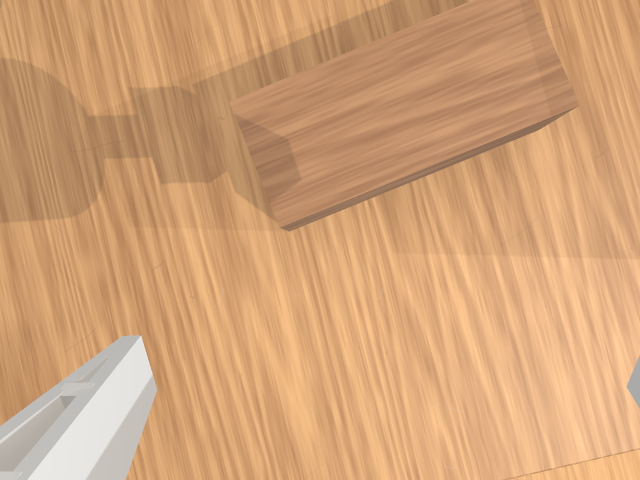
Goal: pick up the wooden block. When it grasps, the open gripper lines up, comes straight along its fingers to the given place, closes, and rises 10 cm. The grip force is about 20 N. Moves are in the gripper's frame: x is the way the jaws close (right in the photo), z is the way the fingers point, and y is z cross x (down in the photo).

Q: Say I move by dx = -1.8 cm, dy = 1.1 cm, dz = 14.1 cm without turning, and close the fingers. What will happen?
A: A finger hits the wooden block on the way in.
